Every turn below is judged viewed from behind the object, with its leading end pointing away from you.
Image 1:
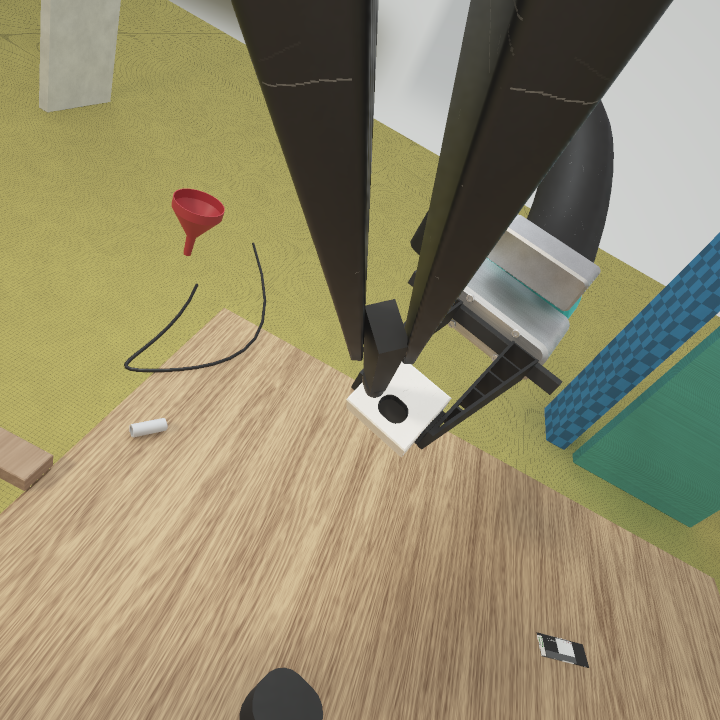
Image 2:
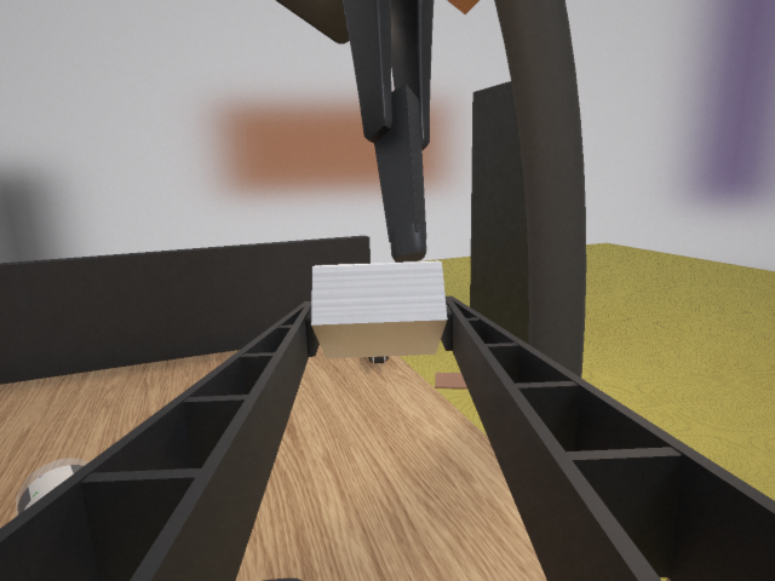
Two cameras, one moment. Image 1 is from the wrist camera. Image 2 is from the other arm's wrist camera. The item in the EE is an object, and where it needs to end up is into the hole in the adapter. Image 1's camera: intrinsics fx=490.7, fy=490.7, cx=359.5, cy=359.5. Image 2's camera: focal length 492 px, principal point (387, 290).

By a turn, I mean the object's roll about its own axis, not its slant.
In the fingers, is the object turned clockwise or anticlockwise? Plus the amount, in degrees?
anticlockwise, 19°
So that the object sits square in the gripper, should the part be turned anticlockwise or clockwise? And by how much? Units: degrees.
clockwise, 19°
